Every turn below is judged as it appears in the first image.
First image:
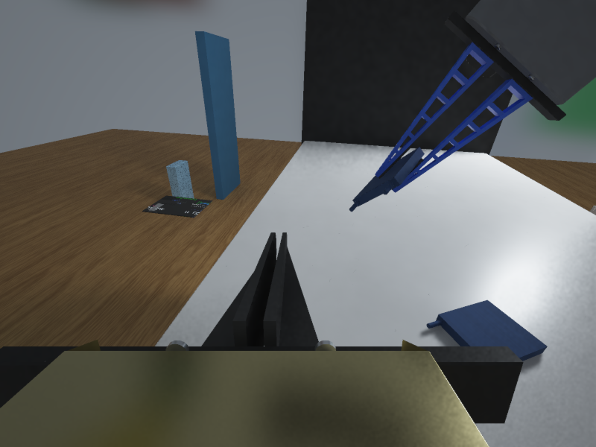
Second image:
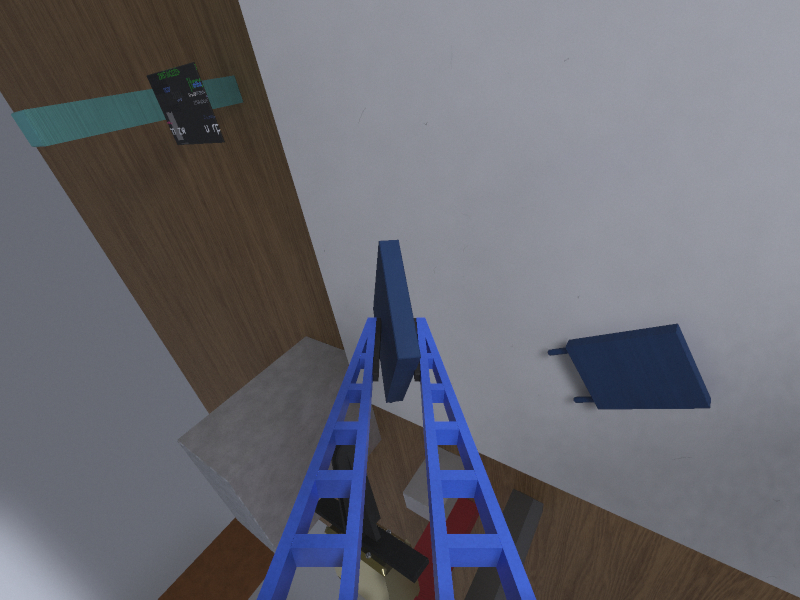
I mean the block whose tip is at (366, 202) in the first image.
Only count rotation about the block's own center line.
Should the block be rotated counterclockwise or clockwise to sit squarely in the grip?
counterclockwise
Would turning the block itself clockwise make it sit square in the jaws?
no
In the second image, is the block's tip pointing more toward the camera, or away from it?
away
